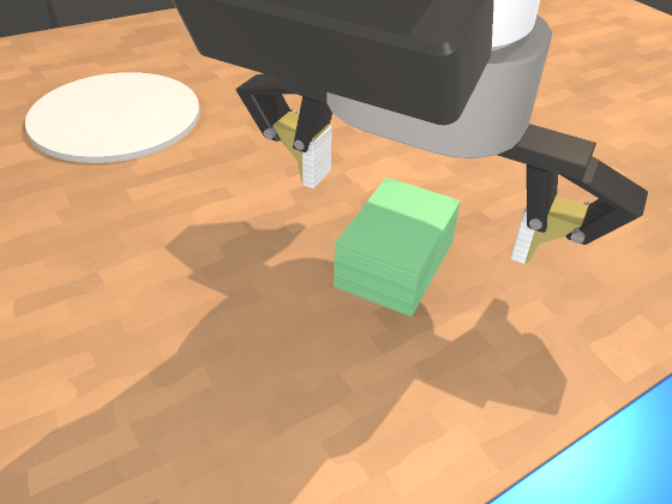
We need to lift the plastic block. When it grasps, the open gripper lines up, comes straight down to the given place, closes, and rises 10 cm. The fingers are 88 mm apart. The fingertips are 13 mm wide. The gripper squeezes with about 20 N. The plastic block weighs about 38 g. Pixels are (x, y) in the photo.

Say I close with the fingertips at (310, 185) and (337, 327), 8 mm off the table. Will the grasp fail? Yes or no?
Yes
